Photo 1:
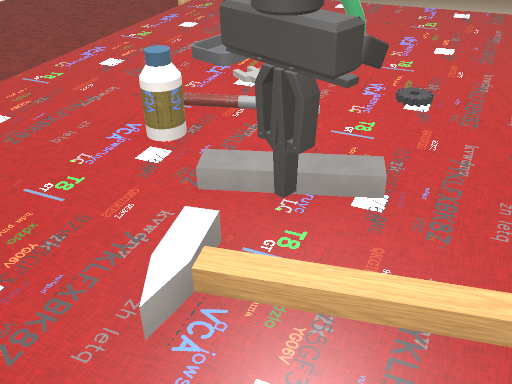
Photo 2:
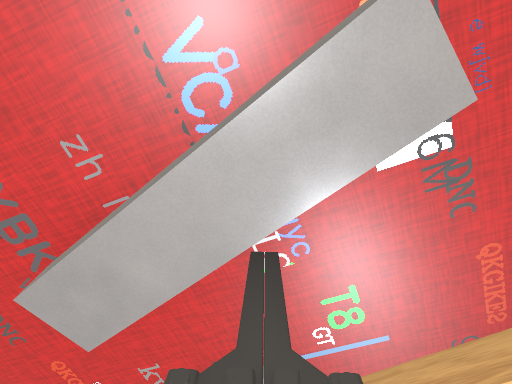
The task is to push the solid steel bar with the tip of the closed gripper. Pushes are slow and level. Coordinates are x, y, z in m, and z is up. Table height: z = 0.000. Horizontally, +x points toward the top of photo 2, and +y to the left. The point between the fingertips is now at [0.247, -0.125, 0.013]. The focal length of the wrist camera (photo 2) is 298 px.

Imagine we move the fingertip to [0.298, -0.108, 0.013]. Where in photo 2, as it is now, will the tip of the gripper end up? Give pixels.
[216, 152]

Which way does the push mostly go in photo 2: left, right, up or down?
up

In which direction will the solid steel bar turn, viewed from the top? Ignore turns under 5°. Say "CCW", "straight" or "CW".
CCW

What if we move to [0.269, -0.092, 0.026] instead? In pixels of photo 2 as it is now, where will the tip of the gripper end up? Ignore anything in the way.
[171, 240]
